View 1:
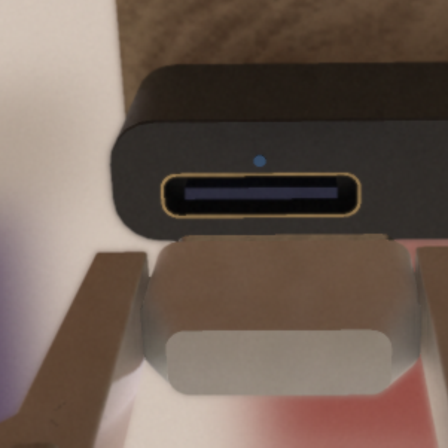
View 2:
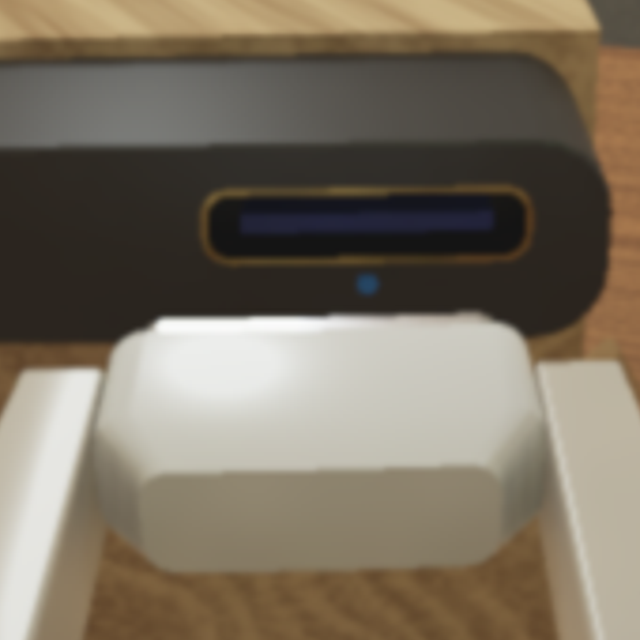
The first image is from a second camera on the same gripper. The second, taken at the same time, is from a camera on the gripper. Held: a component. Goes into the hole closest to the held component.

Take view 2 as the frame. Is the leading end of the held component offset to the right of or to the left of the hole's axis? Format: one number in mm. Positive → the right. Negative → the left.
-4.5
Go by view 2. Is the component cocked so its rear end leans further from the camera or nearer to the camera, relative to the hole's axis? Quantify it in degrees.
0°
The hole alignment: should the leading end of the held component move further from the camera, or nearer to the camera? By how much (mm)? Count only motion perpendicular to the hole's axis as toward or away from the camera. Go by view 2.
Nearer, 1.8 mm
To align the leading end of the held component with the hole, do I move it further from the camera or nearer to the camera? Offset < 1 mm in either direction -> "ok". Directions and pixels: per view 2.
Nearer
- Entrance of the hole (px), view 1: [260, 195]
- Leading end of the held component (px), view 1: [285, 254]
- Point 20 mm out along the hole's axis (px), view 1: [254, 257]
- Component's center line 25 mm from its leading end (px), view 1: [279, 360]
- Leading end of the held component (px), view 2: [319, 351]
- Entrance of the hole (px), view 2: [367, 225]
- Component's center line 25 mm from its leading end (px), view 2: [320, 517]
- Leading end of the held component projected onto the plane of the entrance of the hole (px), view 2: [321, 242]
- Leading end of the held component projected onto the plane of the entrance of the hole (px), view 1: [288, 185]
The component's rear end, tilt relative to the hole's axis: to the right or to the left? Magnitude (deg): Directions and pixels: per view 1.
Left, 1°
